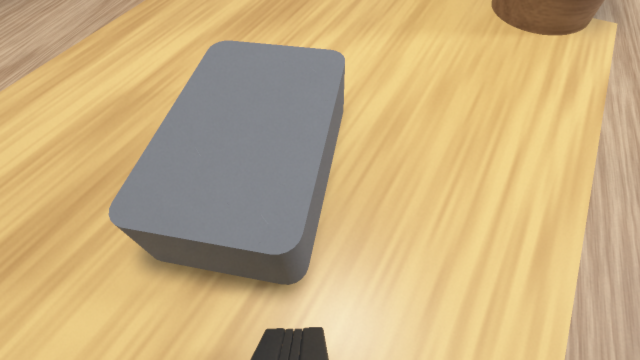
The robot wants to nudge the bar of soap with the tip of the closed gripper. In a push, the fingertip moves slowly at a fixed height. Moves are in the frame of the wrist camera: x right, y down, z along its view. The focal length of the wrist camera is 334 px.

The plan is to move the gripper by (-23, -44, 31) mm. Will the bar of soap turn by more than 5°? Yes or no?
Yes

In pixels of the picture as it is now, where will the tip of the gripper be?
(237, 185)

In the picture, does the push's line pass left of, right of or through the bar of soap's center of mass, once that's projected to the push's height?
Left of it
